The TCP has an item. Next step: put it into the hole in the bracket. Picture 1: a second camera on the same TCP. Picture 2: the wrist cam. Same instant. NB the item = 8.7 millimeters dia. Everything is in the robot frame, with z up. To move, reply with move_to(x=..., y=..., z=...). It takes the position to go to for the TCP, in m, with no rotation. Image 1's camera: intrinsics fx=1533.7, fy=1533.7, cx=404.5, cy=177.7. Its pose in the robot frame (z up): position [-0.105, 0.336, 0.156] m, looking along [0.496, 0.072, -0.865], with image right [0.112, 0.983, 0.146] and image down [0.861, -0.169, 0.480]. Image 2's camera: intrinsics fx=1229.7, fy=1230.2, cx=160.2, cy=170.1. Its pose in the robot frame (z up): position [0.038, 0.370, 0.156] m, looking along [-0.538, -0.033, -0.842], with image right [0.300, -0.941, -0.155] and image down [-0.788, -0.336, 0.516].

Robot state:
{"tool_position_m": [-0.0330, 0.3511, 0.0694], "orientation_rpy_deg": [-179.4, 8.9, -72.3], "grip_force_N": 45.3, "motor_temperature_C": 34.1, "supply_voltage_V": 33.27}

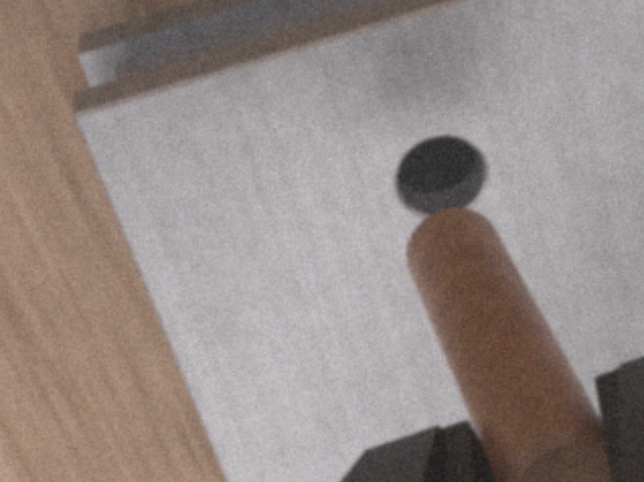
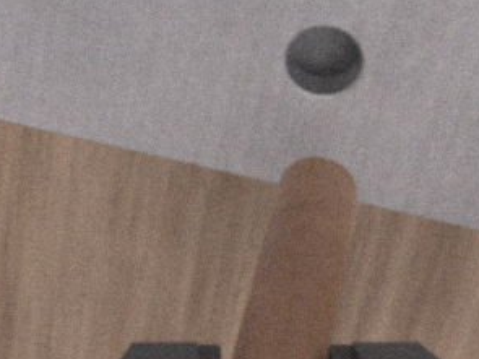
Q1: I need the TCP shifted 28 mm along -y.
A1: move_to(x=-0.0330, y=0.3231, z=0.0694)

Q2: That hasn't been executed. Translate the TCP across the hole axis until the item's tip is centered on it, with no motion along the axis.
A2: move_to(x=-0.0284, y=0.3533, z=0.0694)
